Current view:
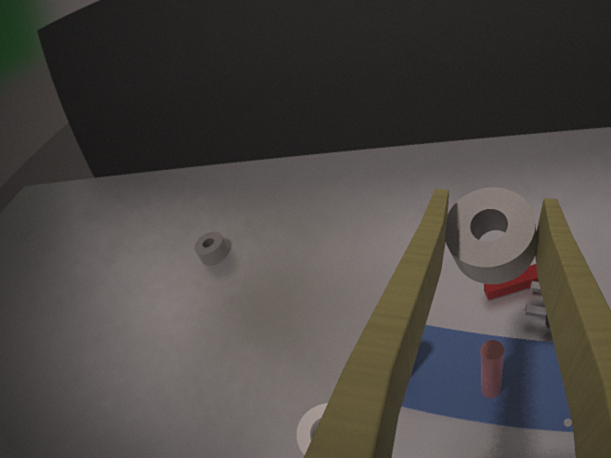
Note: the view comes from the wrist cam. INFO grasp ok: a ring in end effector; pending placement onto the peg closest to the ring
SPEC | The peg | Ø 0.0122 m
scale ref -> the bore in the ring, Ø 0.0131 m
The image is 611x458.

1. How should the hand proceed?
Swing the ring's tail end 8° right and 16° away from the camera, pivoting on its leading end. Then guide it straight on.

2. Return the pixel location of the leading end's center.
[494, 245]

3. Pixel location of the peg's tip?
[492, 349]

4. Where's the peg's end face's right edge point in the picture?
[504, 349]

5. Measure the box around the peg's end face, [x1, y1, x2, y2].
[480, 339, 504, 359]

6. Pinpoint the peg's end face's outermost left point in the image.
[480, 349]

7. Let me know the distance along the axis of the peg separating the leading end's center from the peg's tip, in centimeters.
8.05 cm

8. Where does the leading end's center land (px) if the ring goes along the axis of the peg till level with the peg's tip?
[492, 349]

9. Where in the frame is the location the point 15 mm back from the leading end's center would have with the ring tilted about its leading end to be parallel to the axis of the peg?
[495, 215]
